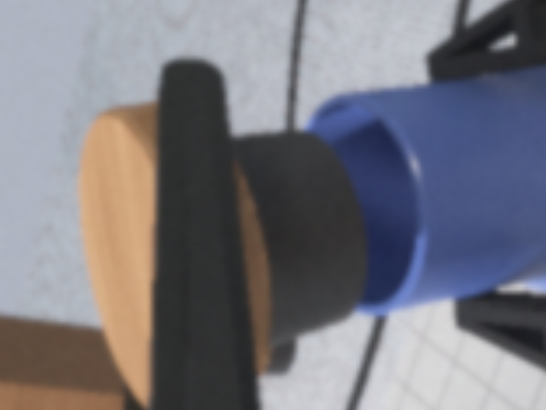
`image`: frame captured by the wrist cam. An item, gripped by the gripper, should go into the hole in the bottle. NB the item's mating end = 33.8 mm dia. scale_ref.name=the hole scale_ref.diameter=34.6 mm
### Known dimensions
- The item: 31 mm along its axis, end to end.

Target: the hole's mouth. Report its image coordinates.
(352, 205)

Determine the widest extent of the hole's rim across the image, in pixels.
205 px

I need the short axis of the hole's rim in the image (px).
117 px

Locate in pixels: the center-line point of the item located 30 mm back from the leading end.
(137, 265)

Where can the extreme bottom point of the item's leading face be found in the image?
(331, 324)

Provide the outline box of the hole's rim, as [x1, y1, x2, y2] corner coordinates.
[297, 103, 417, 306]

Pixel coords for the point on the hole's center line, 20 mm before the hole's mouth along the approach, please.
(248, 223)

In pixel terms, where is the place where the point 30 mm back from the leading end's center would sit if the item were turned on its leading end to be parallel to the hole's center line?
(139, 257)

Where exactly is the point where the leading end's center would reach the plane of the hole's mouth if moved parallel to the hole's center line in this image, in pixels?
(369, 217)

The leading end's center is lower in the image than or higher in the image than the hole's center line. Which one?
Lower

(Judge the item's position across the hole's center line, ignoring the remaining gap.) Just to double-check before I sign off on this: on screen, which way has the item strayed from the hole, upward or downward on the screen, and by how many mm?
Downward, 2.4 mm

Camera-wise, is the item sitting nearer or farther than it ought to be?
nearer

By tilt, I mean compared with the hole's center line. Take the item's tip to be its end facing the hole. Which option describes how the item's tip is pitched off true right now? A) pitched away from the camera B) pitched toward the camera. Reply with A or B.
B

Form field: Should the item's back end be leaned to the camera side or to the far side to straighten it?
The back end should be leaned 3° to the camera side.
